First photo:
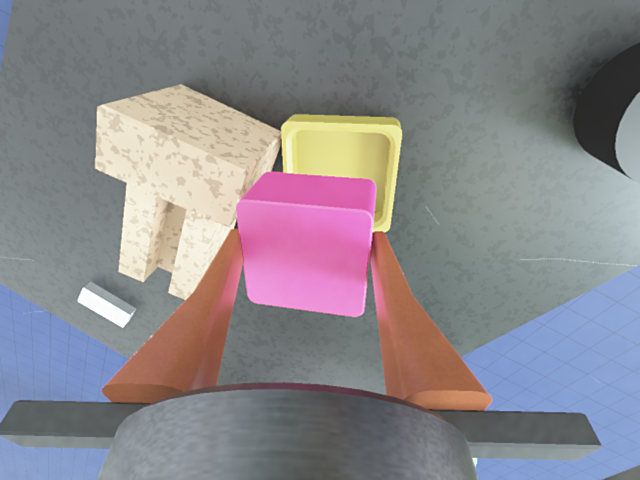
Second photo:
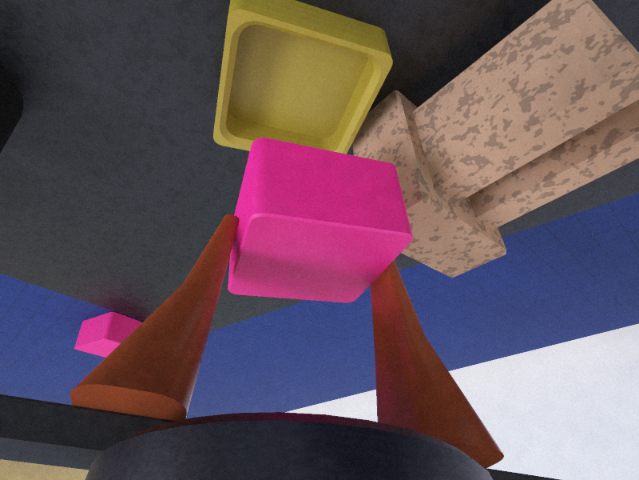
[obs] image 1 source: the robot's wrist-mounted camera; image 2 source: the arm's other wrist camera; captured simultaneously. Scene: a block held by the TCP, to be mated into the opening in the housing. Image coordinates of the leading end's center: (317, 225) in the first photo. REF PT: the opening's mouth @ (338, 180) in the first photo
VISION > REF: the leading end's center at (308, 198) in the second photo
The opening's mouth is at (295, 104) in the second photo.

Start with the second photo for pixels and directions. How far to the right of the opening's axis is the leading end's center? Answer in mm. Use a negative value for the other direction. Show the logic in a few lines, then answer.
Leading end at (308, 198), opening at (295, 104)
Gap along the axis ≈ 40.8 mm
Pushed straight in, it lands at (304, 105)
Its miss has a component of 8.8 px to the right
Scale that way ≈ 2.95 px/mm
Offset = 8.8 / 2.95 = 3.0 mm
Answer: 3.0
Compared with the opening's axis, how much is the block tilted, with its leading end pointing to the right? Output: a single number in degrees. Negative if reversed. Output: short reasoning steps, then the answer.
Leading end at (308, 198)
20 mm back along its center line: (312, 259)
If it were straight, that would be at (311, 259)
The difference has a component of 1.5 px to the right
At about 3.95 px/mm, that's 1.5 / 3.95 = 0.4 mm
Its rear end leans asin(0.4 / 20) = 1° that way, so its leading end points to the left
Answer: -1
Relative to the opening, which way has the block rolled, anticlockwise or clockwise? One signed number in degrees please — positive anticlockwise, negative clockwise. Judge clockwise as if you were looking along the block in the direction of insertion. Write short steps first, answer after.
Across its leading end, its midline runs from (242, 187) to (367, 207)
Matched to the opening, that would run from (242, 187) to (368, 207)
So it's rolled about 0°
Answer: 0
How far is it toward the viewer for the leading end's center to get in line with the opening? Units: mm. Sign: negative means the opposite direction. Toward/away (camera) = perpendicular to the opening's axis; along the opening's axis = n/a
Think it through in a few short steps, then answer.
The second photo: leading end at (308, 198), opening at (295, 104)
The first photo: leading end at (317, 225), opening at (338, 180)
Let g be the gap along the axis, d the offset away from the second photo's camera, and s the offset to the right in the second photo
s ≈ 3.0 mm
In the second photo it looks 24.9 mm out along the axis: 0.6 g + 0.8 d - 0.01 s = 24.9
In the first photo it looks 16.9 mm out along the axis: 0.39 g - 0.79 d + 0.47 s = 16.9
Solving: g = 40.8 mm, d = 0.5 mm
Answer: 0.5
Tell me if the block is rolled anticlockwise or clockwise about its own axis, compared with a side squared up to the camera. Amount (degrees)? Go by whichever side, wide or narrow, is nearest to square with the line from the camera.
clockwise, 20°
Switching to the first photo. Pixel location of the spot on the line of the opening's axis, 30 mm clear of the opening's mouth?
(329, 210)
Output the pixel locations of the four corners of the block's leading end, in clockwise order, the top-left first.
(262, 171), (375, 180), (365, 273), (269, 262)
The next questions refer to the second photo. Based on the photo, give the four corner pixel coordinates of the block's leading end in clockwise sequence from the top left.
(255, 135), (397, 164), (344, 240), (232, 226)
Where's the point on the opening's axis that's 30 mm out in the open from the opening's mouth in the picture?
(297, 169)
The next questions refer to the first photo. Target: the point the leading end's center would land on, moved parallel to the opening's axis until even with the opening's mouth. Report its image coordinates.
(331, 181)
